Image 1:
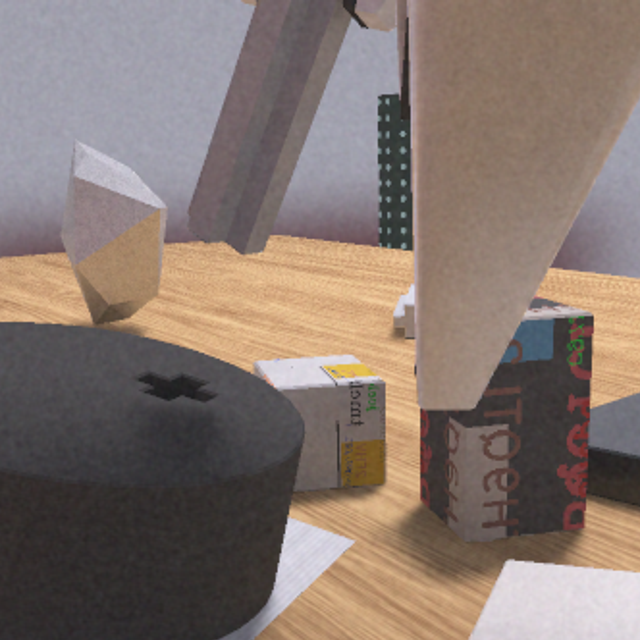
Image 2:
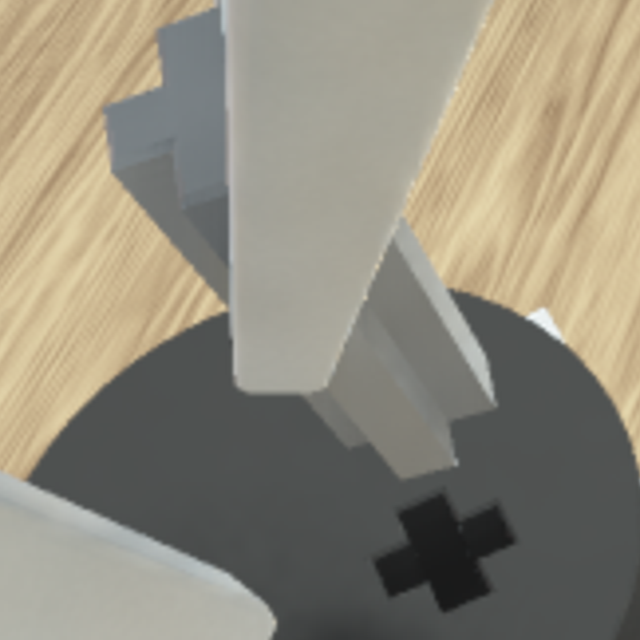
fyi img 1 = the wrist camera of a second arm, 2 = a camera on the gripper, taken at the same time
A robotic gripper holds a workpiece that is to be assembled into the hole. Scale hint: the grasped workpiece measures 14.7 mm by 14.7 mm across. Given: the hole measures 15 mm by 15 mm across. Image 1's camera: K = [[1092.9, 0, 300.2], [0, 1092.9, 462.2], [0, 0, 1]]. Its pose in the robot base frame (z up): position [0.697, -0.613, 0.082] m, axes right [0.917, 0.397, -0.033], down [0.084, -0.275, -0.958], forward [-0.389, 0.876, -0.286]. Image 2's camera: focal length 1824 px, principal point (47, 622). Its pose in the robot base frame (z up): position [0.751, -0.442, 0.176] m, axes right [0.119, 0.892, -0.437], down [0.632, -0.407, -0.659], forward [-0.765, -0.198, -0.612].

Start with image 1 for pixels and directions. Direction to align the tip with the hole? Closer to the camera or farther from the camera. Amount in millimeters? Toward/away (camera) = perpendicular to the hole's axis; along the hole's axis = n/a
1.5 mm closer

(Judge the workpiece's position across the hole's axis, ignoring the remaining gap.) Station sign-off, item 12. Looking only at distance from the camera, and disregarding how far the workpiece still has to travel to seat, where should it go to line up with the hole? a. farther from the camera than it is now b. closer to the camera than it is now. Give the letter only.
b

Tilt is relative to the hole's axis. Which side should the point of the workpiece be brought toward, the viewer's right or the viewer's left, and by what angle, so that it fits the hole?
The viewer's right, 9.6°

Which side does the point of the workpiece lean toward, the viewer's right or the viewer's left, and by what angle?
The viewer's left, 9.6°

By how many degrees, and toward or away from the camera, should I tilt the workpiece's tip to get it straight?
11.9 degrees, toward the camera.

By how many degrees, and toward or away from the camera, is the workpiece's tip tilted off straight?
11.9 degrees, away from the camera.

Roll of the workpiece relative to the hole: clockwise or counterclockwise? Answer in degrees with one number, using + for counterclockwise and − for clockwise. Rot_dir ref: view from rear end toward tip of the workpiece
-14.3

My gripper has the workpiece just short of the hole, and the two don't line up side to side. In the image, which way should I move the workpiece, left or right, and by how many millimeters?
Left, 4.6 mm
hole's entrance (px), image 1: (175, 386)
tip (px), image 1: (224, 235)
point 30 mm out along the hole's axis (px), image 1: (199, 227)
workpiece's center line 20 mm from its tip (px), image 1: (261, 130)
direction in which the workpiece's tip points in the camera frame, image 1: [-0.35, 0.78, 0.52]
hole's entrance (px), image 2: (441, 550)
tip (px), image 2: (417, 405)
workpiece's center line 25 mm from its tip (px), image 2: (344, 303)
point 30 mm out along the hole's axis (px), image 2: (371, 390)
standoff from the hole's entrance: 29.1 mm
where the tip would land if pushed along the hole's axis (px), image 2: (481, 560)
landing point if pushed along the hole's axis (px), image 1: (199, 387)
